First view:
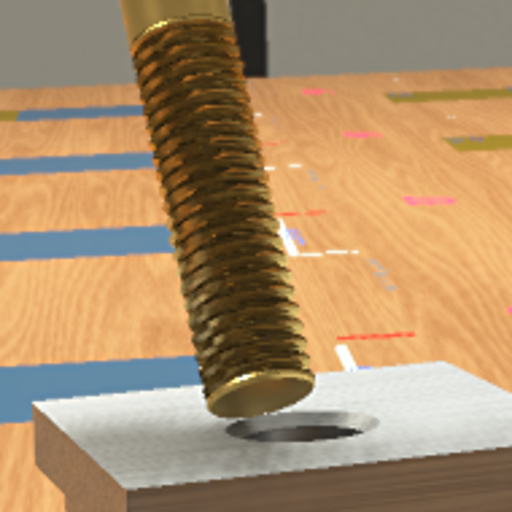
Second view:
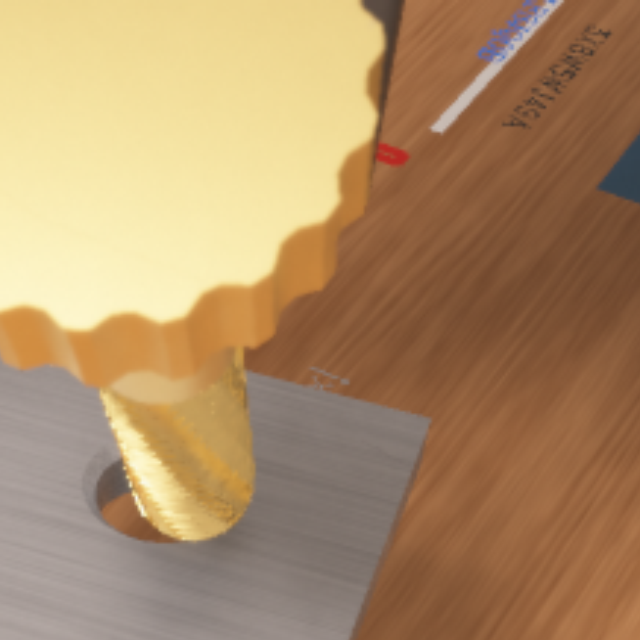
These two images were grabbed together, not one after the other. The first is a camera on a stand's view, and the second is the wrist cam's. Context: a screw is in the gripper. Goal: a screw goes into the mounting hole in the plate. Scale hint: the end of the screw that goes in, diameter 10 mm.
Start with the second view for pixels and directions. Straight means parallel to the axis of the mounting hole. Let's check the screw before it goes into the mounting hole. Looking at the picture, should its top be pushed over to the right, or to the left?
Right

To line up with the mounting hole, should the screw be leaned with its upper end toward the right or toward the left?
Its upper end should be leaned toward the right.

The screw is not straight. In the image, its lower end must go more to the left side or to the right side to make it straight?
left

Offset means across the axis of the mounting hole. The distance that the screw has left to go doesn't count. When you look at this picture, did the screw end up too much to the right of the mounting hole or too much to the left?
right

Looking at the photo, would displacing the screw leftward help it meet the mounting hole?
Yes

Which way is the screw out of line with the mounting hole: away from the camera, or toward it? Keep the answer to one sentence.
It is out of line toward the camera.

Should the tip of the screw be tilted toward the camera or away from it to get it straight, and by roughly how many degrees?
Toward the camera, 30°
